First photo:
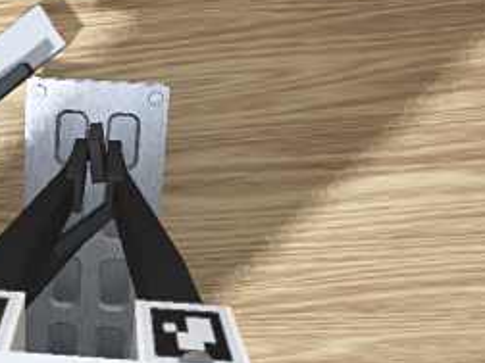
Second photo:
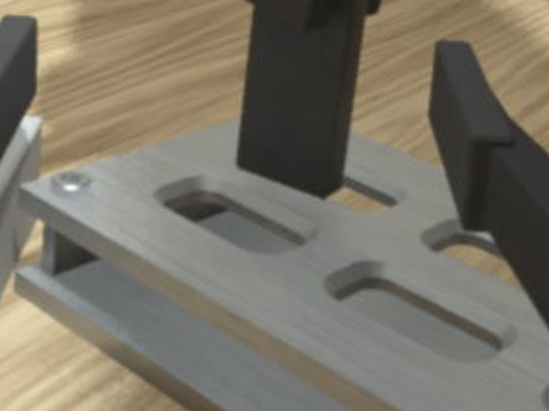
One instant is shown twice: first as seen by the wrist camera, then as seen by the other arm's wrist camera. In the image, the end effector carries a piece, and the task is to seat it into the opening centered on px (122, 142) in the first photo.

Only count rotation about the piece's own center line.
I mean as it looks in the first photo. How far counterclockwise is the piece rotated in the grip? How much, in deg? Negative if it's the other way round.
10.6
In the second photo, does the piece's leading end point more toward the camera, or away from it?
away
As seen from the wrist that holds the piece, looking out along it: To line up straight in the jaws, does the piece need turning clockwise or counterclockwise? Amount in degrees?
clockwise, 10.6°
